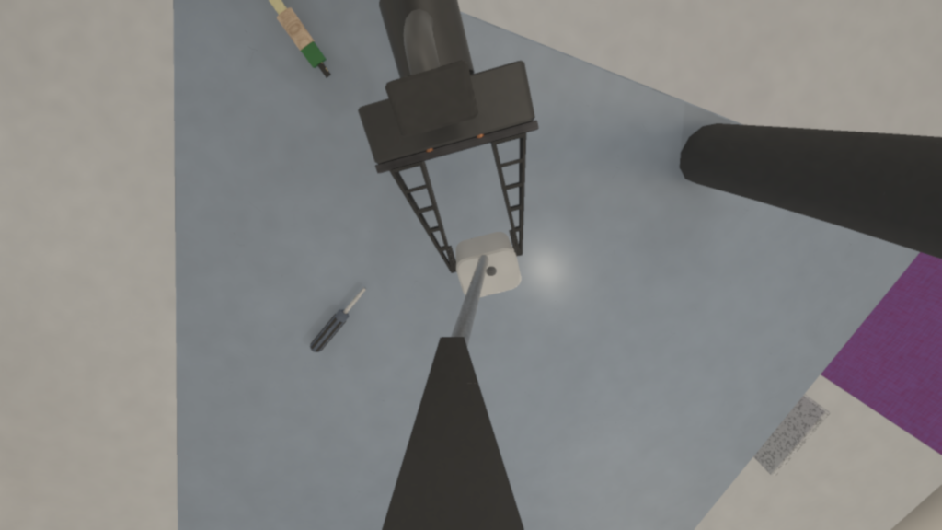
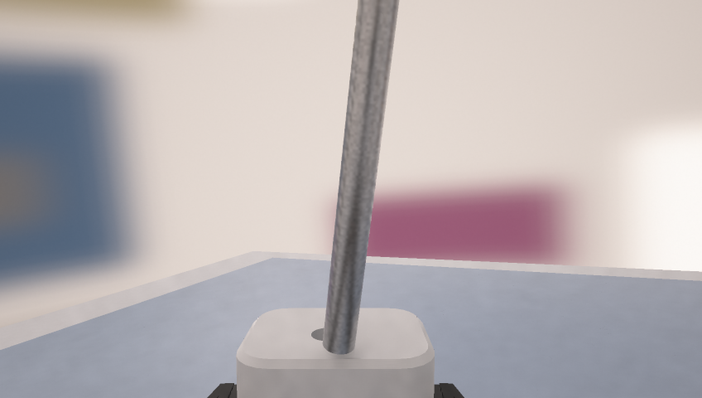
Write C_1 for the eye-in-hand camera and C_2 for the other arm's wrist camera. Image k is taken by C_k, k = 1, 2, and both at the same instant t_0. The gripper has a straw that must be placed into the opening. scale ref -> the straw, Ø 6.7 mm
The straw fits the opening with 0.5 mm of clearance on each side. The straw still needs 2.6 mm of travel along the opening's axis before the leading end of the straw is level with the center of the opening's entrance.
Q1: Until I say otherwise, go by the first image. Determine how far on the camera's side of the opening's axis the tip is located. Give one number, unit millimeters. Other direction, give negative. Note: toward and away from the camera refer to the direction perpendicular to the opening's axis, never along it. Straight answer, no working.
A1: 11.2
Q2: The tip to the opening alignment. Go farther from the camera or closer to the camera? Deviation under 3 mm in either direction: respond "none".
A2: farther
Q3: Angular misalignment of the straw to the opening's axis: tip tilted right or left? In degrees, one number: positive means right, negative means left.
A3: 7
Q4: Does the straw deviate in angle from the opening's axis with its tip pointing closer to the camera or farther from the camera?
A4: farther
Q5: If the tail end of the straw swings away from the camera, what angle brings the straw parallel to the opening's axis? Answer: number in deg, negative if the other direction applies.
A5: 12
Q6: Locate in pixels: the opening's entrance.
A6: (491, 271)
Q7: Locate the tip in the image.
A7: (483, 259)
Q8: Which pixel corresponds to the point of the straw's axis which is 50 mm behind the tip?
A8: (477, 280)
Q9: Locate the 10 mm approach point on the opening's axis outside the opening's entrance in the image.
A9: (492, 277)
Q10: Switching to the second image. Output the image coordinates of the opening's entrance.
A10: (327, 334)
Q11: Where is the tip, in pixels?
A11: (338, 344)
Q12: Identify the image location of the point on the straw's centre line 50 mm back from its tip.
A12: (367, 97)
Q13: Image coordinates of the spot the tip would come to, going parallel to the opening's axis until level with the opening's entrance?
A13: (338, 356)
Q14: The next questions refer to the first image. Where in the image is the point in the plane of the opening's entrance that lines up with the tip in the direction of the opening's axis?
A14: (483, 258)
